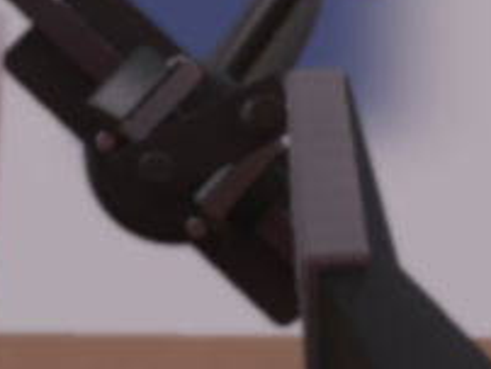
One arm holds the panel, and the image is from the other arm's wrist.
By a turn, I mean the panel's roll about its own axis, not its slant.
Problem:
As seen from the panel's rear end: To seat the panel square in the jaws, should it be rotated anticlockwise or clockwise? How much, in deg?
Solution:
20 degrees clockwise

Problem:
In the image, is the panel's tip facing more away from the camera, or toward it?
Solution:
Toward
